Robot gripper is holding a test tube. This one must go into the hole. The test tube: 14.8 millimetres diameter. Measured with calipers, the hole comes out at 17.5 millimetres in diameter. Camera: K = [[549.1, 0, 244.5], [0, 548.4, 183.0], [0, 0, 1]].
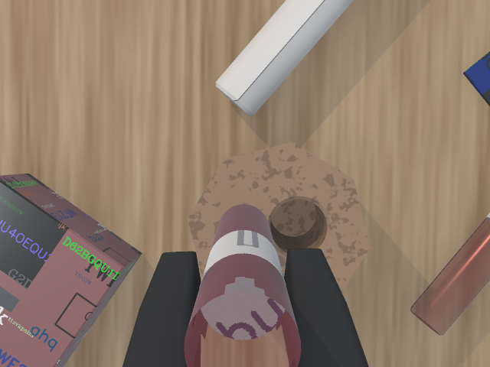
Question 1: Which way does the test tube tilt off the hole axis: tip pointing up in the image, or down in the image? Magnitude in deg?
Up, 1.9°
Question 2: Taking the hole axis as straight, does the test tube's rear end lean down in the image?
Yes
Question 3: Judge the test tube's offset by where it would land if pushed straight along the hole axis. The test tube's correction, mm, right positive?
16.5 mm
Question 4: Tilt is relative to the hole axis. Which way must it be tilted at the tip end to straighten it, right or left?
right
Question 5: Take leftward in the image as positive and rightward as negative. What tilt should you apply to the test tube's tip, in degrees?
-2.5°
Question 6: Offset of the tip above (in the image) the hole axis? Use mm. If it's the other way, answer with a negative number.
+0.9
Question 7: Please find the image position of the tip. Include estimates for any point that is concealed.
x=243, y=229
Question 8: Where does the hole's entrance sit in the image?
x=299, y=227
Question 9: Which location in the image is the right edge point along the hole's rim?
x=327, y=228
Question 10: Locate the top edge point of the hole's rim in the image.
x=299, y=199
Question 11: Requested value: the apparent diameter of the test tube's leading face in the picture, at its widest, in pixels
46 px
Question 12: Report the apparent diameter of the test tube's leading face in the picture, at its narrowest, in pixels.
45 px
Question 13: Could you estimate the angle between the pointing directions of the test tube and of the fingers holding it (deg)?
50.8°
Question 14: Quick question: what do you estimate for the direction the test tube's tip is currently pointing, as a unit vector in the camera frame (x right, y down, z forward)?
[0.00, -0.08, 1.00]
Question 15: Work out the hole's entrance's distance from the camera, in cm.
17.0 cm
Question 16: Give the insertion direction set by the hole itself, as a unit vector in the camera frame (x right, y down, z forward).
[0.04, -0.05, 1.00]
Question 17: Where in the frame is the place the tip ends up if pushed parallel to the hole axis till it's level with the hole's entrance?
x=245, y=224
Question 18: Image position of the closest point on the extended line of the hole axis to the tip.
x=300, y=232
